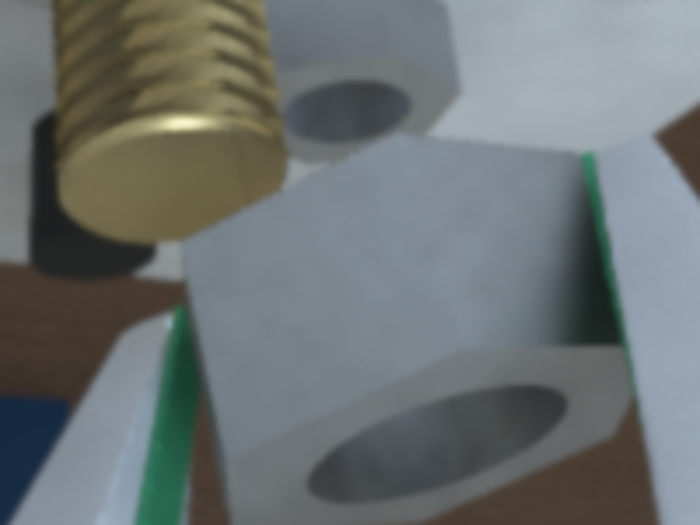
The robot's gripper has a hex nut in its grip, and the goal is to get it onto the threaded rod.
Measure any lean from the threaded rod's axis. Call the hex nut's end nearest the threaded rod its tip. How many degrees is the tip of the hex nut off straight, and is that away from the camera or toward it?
2°, toward the camera
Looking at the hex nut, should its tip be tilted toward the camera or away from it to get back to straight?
away
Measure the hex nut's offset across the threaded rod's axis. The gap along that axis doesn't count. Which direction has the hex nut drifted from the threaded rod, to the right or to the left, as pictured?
It has drifted to the right.
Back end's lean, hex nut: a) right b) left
a
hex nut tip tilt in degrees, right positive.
-5
